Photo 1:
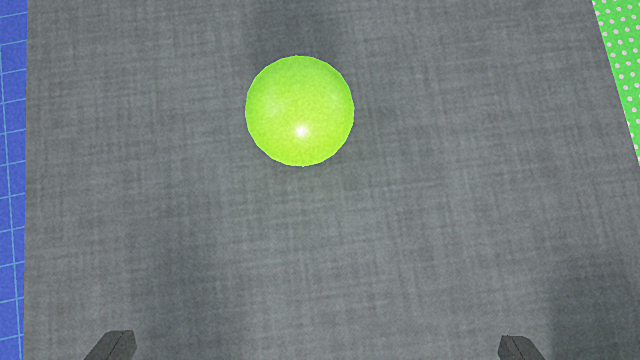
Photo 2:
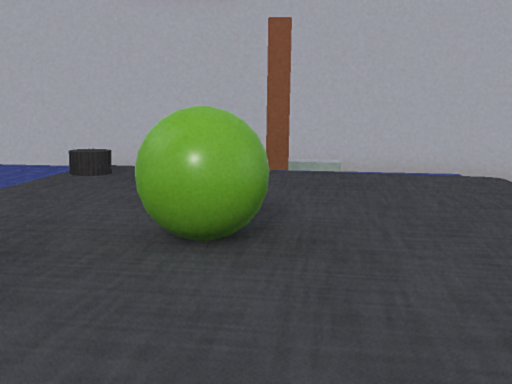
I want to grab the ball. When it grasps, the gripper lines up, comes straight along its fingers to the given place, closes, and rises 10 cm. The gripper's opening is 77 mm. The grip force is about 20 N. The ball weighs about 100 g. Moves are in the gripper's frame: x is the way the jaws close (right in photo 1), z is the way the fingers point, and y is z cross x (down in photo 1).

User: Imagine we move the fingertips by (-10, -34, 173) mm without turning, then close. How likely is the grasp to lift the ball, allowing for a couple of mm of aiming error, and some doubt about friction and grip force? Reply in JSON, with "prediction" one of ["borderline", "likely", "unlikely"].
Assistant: {"prediction": "unlikely"}
